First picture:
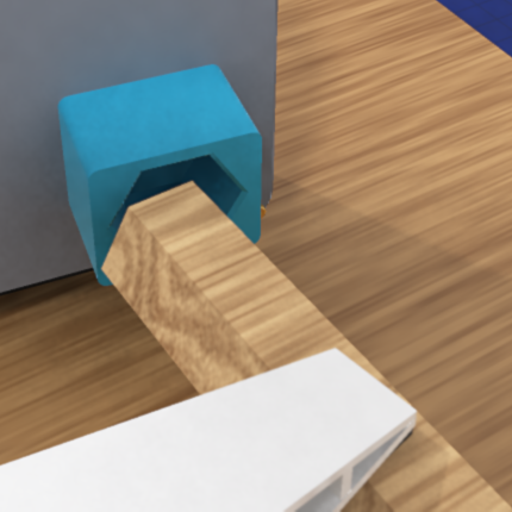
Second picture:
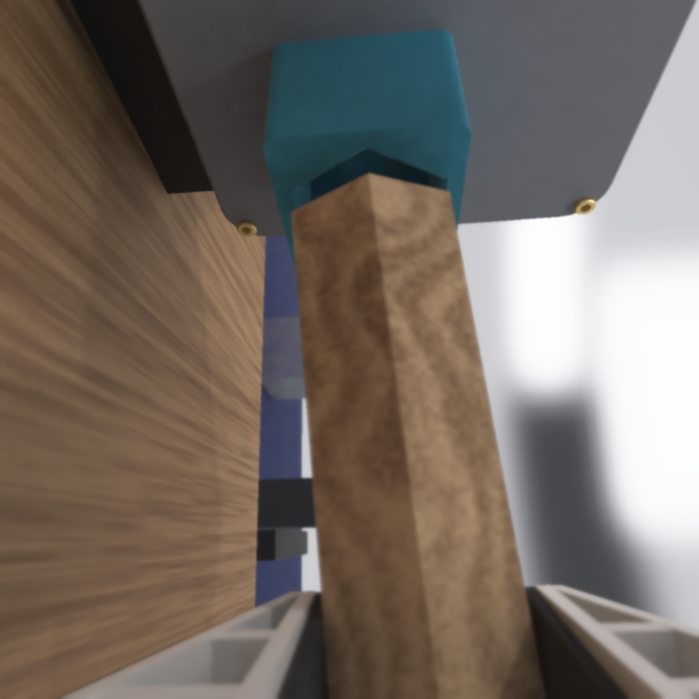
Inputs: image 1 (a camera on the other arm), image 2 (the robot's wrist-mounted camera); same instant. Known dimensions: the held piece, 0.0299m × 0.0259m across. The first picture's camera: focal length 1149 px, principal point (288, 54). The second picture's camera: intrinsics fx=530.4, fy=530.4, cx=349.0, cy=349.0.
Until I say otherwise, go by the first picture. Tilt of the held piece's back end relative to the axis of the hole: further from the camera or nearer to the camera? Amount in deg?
1 deg nearer
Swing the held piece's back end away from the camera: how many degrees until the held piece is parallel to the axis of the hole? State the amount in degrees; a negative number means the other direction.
1
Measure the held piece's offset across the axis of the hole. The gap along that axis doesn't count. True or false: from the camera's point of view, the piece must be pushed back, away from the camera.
True
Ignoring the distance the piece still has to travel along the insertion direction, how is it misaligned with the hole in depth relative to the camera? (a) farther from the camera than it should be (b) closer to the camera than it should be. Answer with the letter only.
b
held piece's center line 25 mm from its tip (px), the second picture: (388, 357)
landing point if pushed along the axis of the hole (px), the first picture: (153, 217)
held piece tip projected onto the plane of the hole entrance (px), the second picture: (369, 193)
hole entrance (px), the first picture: (179, 210)
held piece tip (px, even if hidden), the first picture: (163, 239)
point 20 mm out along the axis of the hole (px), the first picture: (209, 273)
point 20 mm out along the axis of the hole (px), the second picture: (374, 301)
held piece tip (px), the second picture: (370, 222)
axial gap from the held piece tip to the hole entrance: 7 mm
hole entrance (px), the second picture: (370, 216)
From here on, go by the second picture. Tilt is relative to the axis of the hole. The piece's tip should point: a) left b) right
b
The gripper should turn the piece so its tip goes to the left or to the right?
So the tip goes to the right.
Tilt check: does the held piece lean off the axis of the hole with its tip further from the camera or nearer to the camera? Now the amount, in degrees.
12 deg nearer
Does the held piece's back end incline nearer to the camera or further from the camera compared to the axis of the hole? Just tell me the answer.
further
